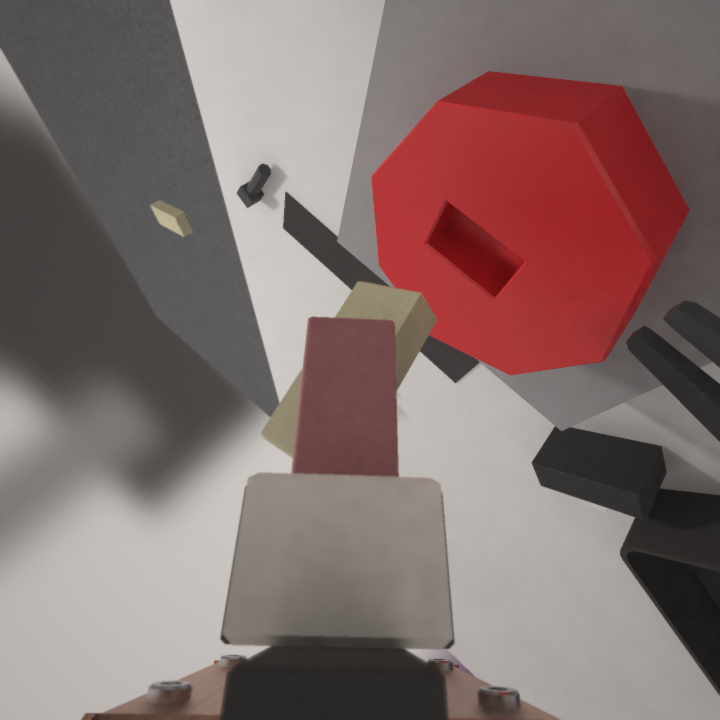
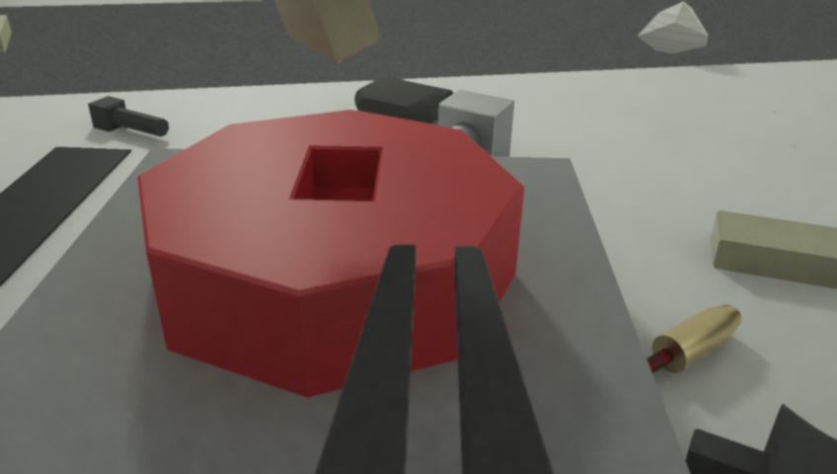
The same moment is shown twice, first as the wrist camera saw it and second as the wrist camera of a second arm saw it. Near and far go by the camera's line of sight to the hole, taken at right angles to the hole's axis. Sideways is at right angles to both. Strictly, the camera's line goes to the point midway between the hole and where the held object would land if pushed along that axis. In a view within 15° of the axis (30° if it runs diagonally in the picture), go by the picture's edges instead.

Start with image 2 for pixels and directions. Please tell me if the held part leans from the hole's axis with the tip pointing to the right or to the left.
right

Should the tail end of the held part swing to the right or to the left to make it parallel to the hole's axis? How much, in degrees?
17° right

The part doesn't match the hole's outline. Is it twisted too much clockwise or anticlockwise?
anticlockwise

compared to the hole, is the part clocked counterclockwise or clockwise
counterclockwise

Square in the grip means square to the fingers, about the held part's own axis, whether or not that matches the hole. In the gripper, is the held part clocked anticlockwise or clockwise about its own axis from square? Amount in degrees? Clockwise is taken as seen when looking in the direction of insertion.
28° anticlockwise

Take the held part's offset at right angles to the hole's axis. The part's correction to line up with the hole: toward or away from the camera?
Toward

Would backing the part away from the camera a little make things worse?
Yes

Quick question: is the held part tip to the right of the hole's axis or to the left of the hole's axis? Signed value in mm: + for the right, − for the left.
0.2

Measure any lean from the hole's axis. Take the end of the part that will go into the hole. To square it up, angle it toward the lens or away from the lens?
Toward the lens

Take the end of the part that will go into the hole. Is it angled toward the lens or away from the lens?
Away from the lens

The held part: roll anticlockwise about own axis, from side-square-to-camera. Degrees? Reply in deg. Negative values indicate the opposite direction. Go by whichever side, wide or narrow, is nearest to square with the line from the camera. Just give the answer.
22
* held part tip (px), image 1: (398,297)
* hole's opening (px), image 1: (471,252)
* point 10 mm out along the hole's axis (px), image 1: (449,273)
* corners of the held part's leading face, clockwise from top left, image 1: (362,281), (421,292), (435,315), (378,302)
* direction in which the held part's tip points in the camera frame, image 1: [0.51, -0.83, 0.22]
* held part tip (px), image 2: (334,39)
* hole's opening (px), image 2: (339,171)
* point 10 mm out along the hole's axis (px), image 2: (337,125)
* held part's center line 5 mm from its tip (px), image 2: (325,15)
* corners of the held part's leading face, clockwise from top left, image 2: (295,39), (330,18), (377,40), (339,63)
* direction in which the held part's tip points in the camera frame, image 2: [0.25, 0.70, 0.66]
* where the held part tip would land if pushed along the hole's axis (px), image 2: (340,162)
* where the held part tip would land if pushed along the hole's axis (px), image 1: (458,243)
